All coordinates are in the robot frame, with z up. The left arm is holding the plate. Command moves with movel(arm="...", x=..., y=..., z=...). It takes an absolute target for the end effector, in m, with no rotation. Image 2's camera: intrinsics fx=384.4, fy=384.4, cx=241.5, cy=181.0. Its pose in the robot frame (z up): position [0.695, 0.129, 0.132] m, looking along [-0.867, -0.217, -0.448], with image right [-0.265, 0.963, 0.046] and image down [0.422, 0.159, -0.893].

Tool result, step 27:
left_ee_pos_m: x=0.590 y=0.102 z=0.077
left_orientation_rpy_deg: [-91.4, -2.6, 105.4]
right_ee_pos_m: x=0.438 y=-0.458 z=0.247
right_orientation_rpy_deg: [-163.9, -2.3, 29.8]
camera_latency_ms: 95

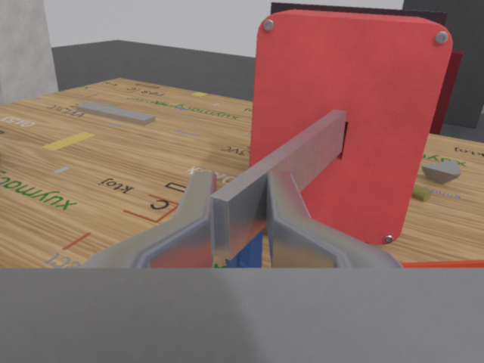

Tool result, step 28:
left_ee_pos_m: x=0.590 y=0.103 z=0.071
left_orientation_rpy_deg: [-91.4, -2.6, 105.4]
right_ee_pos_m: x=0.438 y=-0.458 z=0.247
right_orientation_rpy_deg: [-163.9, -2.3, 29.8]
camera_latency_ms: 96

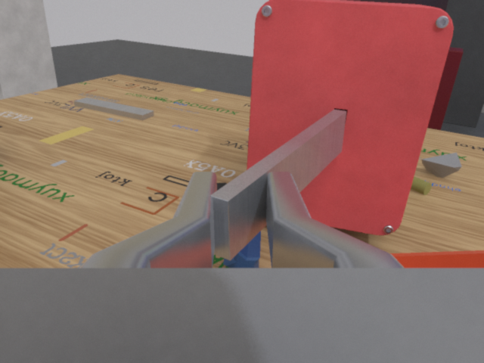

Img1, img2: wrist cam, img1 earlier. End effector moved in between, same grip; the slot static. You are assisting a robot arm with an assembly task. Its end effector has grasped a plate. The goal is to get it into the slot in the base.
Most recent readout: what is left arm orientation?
[-91.4, -2.6, 105.4]
